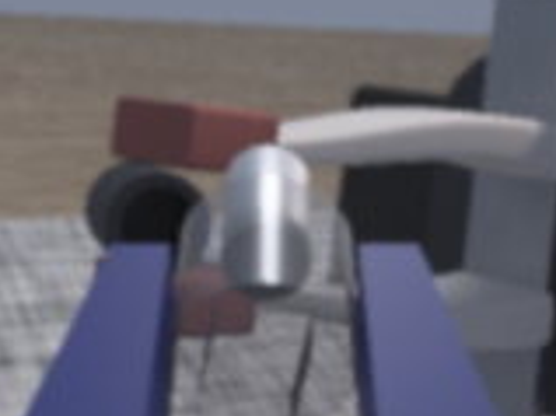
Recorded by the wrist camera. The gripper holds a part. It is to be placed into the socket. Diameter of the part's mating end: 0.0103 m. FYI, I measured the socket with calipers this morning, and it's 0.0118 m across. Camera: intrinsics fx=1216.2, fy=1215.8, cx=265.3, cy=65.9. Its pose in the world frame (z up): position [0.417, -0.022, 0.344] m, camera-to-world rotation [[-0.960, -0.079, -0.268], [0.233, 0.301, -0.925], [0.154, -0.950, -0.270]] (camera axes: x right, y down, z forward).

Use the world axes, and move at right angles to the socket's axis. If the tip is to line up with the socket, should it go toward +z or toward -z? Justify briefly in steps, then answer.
Move to the right ≈ -8.1 mm, along [-1.00, -0.02, 0.08]
Move toward the bottom of the picture ≈ 9.4 mm, along [-0.08, 0.30, -0.95]
z: -8.1 × 0.08 + 9.4 × -0.95 = -9.6 mm
So: -z
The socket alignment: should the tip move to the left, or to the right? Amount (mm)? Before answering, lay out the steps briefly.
Tip at (267, 179), socket at (159, 226)
Gap along the axis ≈ 30.8 mm
Pushed straight in, it lands at (212, 161)
Its miss has a component of 53.0 px to the right
Scale that way ≈ 6.53 px/mm
Offset = 53.0 / 6.53 = 8.1 mm
So: left, 8.1 mm
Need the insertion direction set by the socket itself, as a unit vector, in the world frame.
[0.00, -0.95, -0.30]
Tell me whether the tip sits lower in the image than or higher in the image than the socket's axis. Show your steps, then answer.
Tip at (267, 179), socket at (159, 226)
Gap along the axis ≈ 30.8 mm
Pushed straight in, it lands at (212, 161)
Its miss has a component of 62.8 px toward the top of the picture
Scale that way ≈ 6.66 px/mm
Offset = 62.8 / 6.66 = 9.4 mm
So: higher
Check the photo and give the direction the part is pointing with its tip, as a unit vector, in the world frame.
[-0.22, -0.96, 0.16]
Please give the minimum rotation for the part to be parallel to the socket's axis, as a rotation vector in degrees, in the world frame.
[27, -4, 12]
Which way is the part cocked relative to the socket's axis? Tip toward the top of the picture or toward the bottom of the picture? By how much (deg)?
up, 25°
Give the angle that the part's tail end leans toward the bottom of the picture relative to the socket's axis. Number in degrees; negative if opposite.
+25
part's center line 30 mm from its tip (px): (264, 326)
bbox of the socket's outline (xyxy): [120, 186, 197, 265]
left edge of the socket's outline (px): (120, 227)
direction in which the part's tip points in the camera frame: [0.01, -0.43, 0.90]
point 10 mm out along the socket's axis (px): (172, 234)
